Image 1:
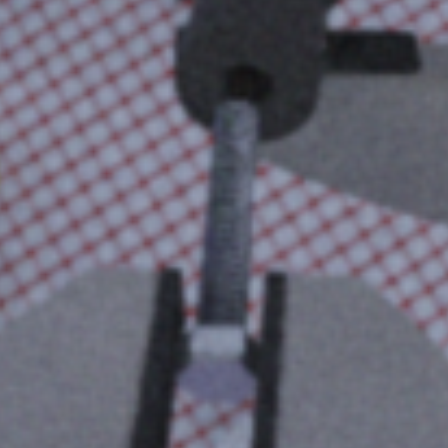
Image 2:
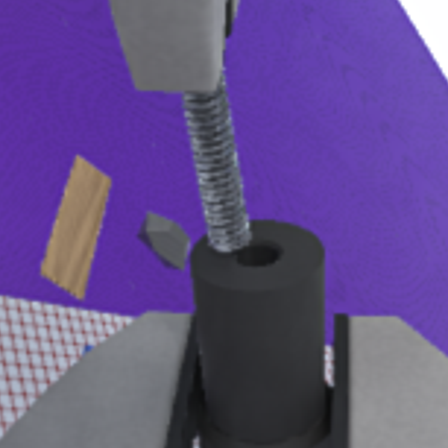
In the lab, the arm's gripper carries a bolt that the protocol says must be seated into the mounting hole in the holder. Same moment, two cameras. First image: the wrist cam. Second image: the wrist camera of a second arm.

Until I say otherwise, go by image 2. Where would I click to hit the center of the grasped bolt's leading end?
[230, 240]
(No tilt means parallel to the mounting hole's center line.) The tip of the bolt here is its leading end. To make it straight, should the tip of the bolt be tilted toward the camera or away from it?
The tip should be tilted 3.4° toward the camera.
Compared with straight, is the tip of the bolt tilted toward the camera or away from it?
The tip is tilted 3.4° away from the camera.
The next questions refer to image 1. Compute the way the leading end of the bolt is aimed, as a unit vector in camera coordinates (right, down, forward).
[0.01, -0.73, 0.68]
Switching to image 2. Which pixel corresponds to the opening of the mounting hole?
[256, 252]
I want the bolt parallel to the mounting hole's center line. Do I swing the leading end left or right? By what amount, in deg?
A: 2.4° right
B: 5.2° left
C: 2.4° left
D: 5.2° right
B
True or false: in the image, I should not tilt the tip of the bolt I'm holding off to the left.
False
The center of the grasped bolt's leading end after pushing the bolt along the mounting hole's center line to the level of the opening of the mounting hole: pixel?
[230, 248]
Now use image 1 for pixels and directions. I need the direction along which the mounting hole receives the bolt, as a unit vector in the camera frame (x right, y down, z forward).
[0.08, -0.67, 0.74]
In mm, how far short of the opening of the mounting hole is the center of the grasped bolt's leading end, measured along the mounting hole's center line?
0.9 mm
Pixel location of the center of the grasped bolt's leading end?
[237, 115]
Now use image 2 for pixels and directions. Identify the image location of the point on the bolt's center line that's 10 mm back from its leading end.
[213, 147]
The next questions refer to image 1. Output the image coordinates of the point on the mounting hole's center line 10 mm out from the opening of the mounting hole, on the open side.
[231, 162]
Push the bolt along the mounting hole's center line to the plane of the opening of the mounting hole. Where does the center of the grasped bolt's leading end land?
[238, 109]
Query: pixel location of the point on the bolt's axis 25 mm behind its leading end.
[219, 352]
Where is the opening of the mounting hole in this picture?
[246, 86]
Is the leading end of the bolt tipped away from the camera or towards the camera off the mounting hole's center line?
towards
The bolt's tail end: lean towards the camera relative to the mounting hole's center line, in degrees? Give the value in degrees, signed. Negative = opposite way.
-4.1
